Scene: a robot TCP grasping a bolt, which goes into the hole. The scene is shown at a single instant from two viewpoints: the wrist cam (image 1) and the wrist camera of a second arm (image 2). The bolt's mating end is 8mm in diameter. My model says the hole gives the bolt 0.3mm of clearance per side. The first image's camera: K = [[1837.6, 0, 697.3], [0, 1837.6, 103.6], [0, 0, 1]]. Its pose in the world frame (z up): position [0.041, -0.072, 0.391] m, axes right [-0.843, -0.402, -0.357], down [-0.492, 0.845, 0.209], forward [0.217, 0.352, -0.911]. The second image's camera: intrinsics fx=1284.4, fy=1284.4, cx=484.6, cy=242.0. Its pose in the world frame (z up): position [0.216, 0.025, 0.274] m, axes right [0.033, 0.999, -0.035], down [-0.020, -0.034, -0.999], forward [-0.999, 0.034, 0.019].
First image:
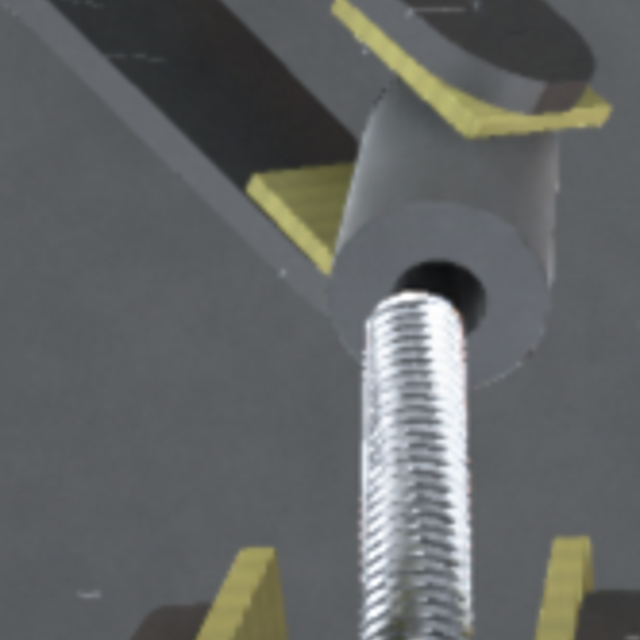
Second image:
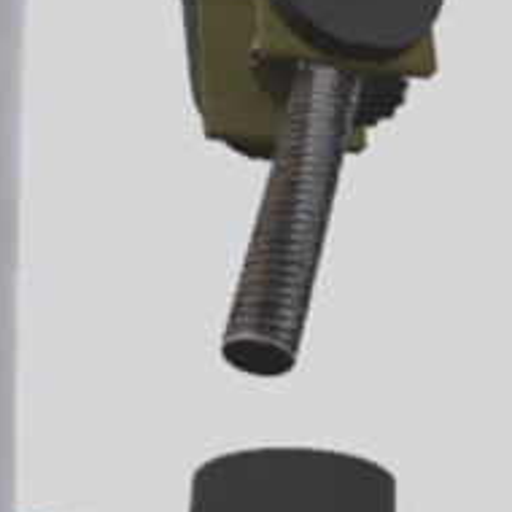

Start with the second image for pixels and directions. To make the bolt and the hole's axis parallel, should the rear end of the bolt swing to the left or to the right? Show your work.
Tip at (257,358)
30 mm back along its center line: (314,136)
If it were straight, that would be at (275,111)
The difference has a component of 39.9 px to the right
At about 8.89 px/mm, that's 39.9 / 8.89 = 4.5 mm
Its rear end leans asin(4.5 / 30) = 9° that way, so its tip points to the left
So: Left

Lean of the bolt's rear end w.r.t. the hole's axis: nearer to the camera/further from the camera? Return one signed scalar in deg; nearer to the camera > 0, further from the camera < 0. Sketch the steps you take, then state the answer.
Tip at (257,358)
30 mm back along its center line: (314,136)
If it were straight, that would be at (275,111)
The difference has a component of 17.6 px further from the camera
At about 4.8 px/mm, that's 17.6 / 4.8 = 3.7 mm
Its rear end leans asin(3.7 / 30) = 7° that way, so its tip points nearer to the camera
So: -7

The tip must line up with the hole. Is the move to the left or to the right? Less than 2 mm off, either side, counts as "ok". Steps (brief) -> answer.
Tip at (257,358), hole at (295,478)
Gap along the axis ≈ 11.7 mm
Pushed straight in, it lands at (248,470)
Its miss has a component of 47.5 px to the left
Scale that way ≈ 10.31 px/mm
Offset = 47.5 / 10.31 = 4.6 mm
So: Right

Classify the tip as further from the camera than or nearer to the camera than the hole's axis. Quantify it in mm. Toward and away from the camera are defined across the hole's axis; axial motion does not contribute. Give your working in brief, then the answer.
The second image: tip at (257,358), hole at (295,478)
The first image: tip at (414,325), hole at (439,301)
Let g be the gap along the axis, d the offset away from the second image's camera, and s the offset to the right in the second image
s ≈ -4.6 mm
In the second image it looks 11.8 mm out along the axis: 0.95 g - 0.3 d - 0.01 s = 11.8
In the first image it looks -1.7 mm across the axis (right is positive): 1.0 d - 0.08 s = -1.7
Solving: g = 11.7 mm, d = -2.1 mm
So: Nearer, 2.1 mm

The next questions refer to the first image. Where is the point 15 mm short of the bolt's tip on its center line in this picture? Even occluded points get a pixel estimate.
(415,460)

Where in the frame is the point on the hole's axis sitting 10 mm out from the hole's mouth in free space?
(430,364)

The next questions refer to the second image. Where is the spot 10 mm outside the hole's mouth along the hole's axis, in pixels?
(301,384)

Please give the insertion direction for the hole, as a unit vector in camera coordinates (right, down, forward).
[0.01, 0.88, -0.47]

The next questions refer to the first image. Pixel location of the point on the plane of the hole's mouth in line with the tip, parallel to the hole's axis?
(426,253)

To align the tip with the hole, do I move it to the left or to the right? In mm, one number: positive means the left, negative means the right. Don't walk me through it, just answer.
-1.8

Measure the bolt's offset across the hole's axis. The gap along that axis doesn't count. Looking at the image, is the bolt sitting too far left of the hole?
Yes
